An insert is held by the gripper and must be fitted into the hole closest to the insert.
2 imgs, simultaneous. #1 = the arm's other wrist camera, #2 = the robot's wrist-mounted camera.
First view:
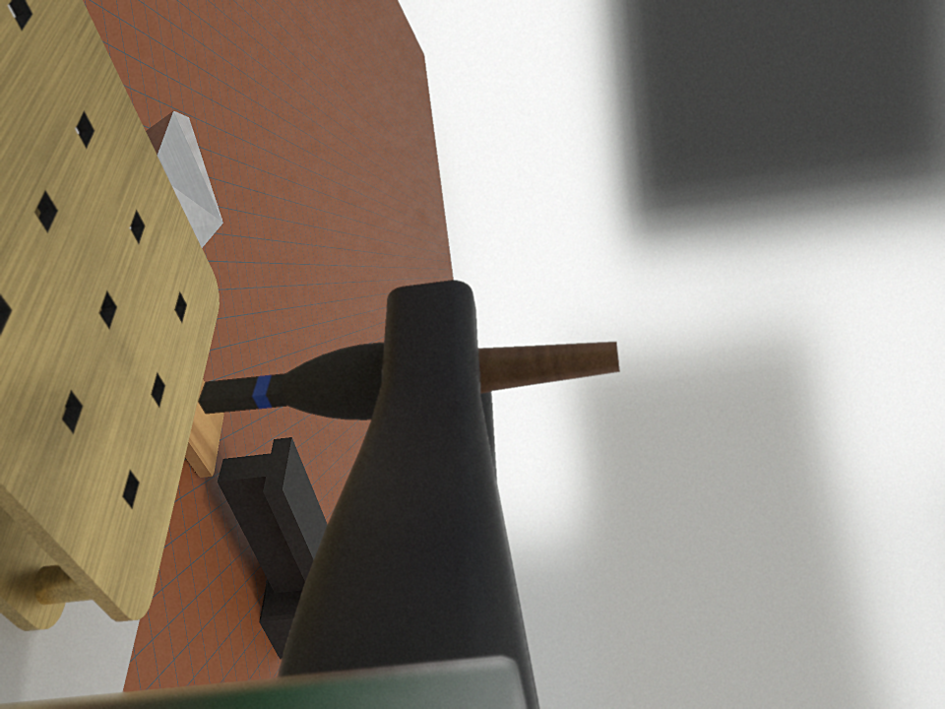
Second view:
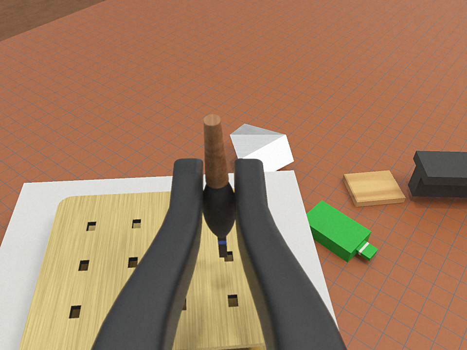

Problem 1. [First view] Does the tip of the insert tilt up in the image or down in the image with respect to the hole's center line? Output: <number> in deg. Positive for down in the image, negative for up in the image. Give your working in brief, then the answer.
Tip at [204, 397]
50 mm back along its center line: [561, 362]
If it were straight, that would be at [561, 354]
The difference has a component of 6.9 px down in the image
At about 7.54 px/mm, that's 6.9 / 7.54 = 0.9 mm
Its back end leans asin(0.9 / 50) = 1° that way, so its tip points up in the image
Answer: -1
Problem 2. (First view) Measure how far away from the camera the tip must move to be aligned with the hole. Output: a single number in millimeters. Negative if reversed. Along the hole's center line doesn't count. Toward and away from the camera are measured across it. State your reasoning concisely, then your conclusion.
The first view: tip at [204, 397], hole at [158, 389]
The second view: tip at [223, 252], hole at [228, 256]
Let g be the gap along the axis, d the offset away from the first view's camera, and s the offset downward in the first view
s ≈ 1.9 mm
In the first view it looks 5.9 mm out along the axis: 0.91 g + 0.41 d = 5.9
In the second view it looks -1.7 mm across the axis (right is positive): 0.66 d + 0.75 s = -1.7
Solving: g = 8.6 mm, d = -4.7 mm
Answer: +4.7
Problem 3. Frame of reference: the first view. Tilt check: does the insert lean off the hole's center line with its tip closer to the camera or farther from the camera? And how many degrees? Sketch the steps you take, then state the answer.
If it were straight, the insert would be seen about 68° from end-on
It's seen about 63° from end-on
Its back end leans 68 - 63 = 5° closer to the camera, so its tip points farther from the camera
Answer: farther, 5°
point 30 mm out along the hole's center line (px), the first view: [359, 365]
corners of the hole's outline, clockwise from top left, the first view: [157, 372], [165, 385], [159, 407], [150, 394]
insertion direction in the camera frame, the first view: [-0.99, 0.12, 0.08]
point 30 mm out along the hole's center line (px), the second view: [229, 197]
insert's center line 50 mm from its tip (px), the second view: [214, 142]
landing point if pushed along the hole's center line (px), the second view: [223, 268]
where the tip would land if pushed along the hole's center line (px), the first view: [145, 405]
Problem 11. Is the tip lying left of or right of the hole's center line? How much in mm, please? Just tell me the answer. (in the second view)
left, 1.8 mm
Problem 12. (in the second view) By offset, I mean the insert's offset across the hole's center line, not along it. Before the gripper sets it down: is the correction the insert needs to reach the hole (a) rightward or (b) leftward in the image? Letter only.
a
